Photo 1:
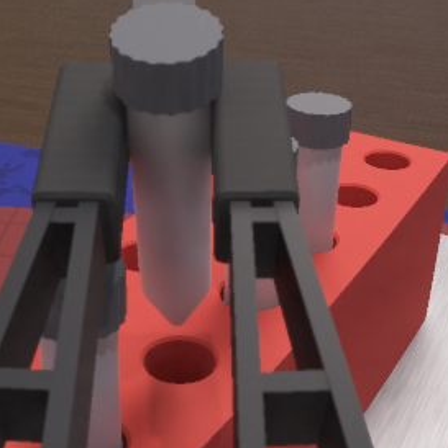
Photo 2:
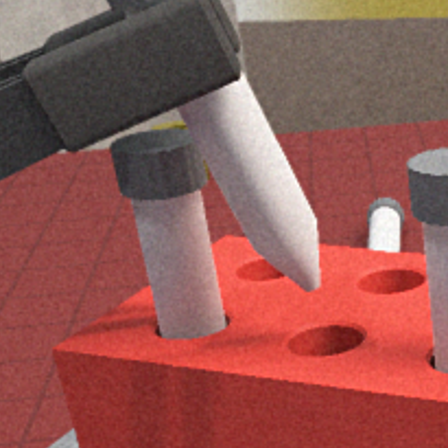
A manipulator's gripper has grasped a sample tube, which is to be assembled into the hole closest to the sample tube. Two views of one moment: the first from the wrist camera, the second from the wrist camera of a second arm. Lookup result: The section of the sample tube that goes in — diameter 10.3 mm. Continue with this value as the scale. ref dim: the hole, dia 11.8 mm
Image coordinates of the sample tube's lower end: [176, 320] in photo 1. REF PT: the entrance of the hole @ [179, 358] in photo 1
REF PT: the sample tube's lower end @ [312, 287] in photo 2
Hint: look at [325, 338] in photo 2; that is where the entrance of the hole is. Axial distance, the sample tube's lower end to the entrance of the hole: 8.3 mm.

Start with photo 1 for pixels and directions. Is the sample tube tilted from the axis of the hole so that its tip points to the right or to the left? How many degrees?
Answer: 2 deg right
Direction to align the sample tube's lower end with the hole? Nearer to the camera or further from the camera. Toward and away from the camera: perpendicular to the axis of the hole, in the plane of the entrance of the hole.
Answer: further
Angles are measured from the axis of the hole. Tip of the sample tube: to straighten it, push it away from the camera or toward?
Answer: Toward
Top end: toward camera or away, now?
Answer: toward
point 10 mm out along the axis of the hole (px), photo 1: [180, 308]
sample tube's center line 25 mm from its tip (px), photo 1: [172, 208]
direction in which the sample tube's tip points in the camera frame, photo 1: [0.04, 0.80, 0.60]
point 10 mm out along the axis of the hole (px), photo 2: [316, 278]
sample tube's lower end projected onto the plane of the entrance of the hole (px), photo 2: [320, 337]
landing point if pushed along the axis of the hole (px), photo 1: [176, 361]
